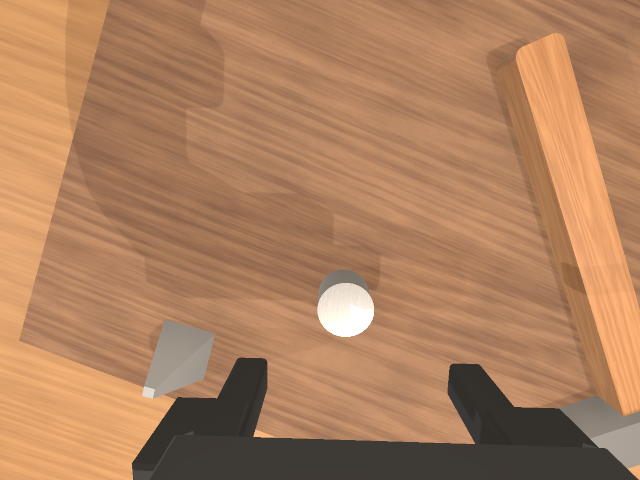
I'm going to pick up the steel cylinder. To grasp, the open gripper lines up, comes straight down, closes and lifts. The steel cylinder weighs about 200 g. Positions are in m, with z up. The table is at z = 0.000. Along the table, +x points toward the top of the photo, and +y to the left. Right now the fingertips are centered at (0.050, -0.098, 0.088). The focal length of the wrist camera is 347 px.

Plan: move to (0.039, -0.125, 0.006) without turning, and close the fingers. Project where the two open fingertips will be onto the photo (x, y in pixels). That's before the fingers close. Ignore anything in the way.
(330, 320) and (444, 323)

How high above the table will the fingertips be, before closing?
0.006 m

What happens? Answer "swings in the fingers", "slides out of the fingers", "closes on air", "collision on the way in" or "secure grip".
collision on the way in

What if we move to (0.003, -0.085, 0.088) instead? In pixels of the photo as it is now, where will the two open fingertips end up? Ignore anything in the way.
(240, 470) and (409, 476)

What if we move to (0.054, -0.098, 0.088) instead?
(267, 365) and (448, 370)

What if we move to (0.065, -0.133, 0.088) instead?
(353, 341) and (538, 345)

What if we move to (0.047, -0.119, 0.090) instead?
(317, 382) and (499, 387)

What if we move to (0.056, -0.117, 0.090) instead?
(312, 363) and (496, 368)
